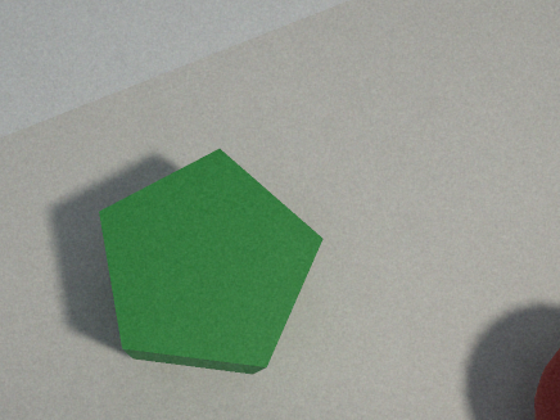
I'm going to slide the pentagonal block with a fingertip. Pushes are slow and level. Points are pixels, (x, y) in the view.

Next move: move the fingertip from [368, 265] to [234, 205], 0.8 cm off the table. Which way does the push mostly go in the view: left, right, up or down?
left

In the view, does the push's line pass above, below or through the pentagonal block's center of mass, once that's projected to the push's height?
Above it

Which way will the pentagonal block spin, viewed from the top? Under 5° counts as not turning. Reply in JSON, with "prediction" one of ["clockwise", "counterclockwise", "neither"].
{"prediction": "counterclockwise"}
